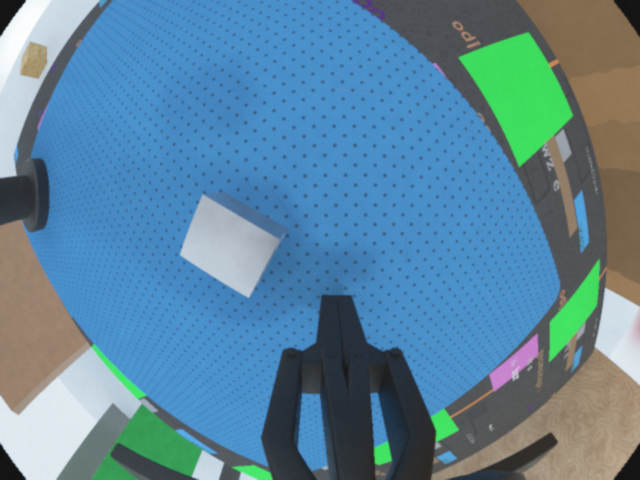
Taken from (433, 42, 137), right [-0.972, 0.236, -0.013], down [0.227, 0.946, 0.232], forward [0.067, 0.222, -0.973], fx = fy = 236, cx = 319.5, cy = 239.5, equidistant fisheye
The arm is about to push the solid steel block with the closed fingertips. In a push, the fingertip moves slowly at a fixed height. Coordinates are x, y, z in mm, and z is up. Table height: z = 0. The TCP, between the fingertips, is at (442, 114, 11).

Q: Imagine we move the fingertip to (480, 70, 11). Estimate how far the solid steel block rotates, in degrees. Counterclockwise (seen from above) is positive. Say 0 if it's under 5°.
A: 0

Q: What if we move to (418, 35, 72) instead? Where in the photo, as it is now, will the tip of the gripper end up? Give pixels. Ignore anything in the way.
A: (371, 150)
